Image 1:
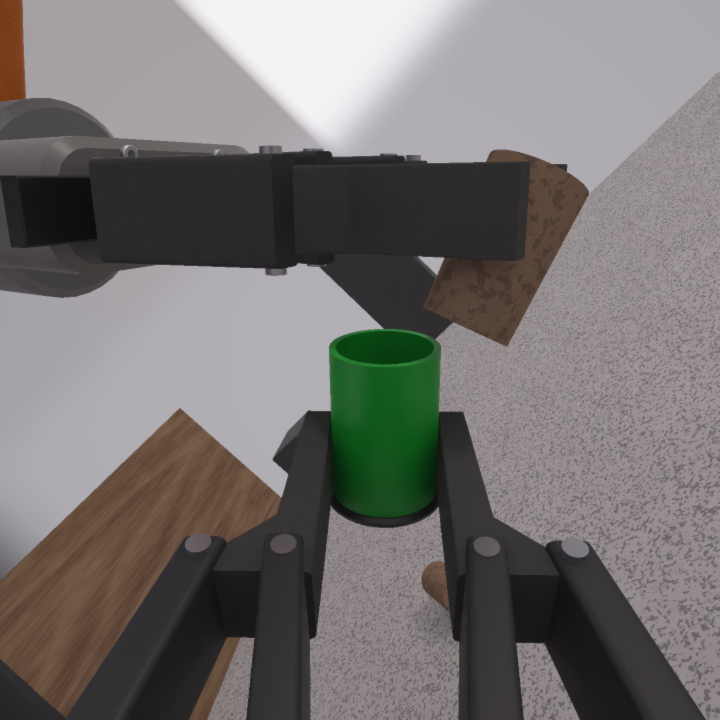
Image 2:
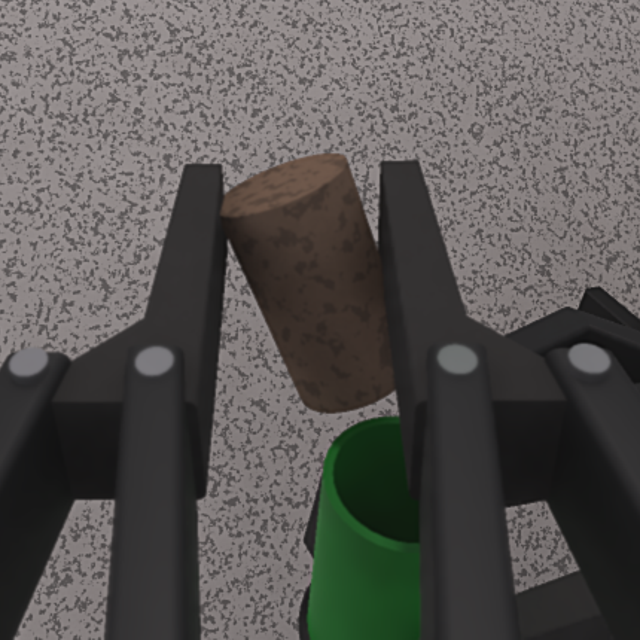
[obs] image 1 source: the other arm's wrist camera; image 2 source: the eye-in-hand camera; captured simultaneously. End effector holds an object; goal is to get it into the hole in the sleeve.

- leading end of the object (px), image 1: (464, 327)
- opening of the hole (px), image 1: (384, 346)
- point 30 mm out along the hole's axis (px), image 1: (385, 210)
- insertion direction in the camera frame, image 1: [0.01, 0.93, 0.36]
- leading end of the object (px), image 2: (356, 376)
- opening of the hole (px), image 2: (404, 479)
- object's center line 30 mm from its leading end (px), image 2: (293, 215)
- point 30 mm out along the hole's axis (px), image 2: (429, 331)
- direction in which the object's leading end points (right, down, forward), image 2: [0.36, 0.91, 0.18]
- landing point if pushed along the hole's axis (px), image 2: (354, 398)
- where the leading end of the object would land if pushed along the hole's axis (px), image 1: (463, 348)

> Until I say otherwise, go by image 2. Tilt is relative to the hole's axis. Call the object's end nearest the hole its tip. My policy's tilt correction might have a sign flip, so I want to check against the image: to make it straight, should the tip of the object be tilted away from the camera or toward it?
The tip should be tilted away from the camera.

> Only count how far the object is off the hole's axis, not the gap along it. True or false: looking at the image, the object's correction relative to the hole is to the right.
True

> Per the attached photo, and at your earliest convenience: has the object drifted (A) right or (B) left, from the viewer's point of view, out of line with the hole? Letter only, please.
B

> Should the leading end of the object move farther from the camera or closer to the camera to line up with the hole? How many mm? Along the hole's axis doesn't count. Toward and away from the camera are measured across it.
closer, 15 mm

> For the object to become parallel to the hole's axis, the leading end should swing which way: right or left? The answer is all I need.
left
